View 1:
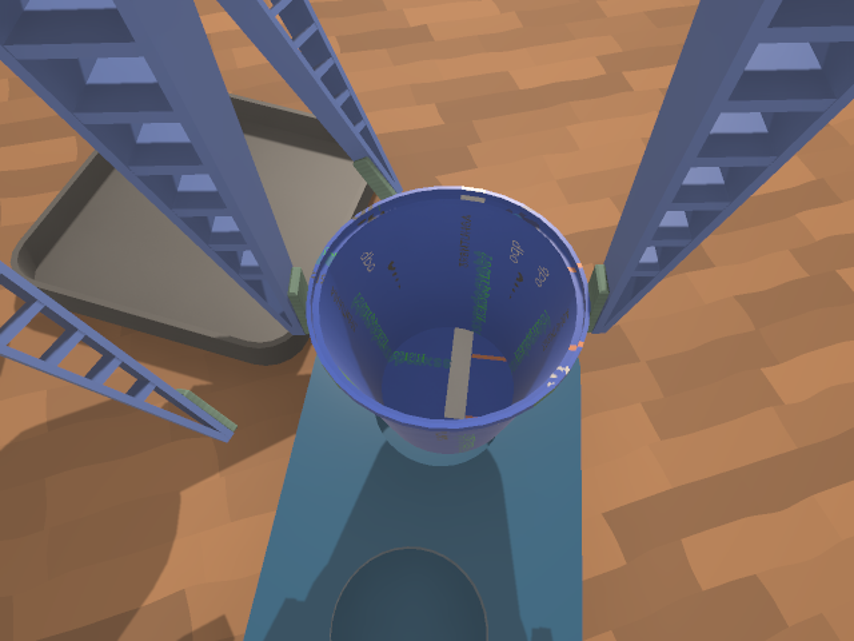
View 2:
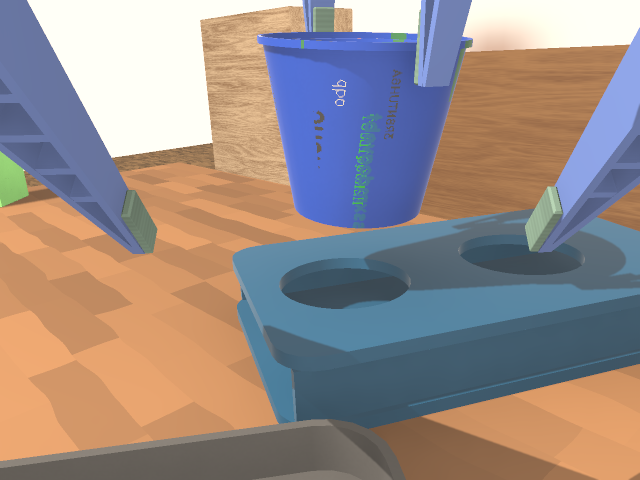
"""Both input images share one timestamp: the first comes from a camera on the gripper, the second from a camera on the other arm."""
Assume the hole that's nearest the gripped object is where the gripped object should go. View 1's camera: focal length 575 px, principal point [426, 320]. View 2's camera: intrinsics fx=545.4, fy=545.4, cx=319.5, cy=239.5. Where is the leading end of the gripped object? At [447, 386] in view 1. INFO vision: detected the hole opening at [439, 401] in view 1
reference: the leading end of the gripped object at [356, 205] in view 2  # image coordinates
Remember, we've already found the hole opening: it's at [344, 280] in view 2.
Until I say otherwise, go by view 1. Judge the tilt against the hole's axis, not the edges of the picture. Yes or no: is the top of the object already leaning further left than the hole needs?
yes

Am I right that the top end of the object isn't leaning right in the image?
Yes

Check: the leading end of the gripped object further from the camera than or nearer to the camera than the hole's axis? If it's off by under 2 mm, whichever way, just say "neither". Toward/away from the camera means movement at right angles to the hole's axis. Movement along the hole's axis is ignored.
Nearer

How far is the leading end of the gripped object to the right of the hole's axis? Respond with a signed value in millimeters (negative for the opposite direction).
1.5

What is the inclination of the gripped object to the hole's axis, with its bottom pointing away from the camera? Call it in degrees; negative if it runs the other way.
2

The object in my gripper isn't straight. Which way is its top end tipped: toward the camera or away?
Toward the camera.
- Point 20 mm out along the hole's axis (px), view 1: [444, 377]
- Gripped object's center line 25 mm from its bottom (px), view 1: [447, 349]
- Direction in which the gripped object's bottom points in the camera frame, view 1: [0.03, 0.49, 0.87]
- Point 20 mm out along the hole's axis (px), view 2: [343, 225]
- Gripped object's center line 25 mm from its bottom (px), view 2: [359, 131]
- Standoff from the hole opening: 26.2 mm
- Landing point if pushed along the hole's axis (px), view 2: [358, 277]
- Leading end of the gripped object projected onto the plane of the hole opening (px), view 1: [440, 416]

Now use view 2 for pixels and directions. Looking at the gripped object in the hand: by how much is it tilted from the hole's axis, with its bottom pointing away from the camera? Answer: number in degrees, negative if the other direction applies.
5

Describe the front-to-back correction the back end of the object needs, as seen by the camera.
Leaning away from the camera
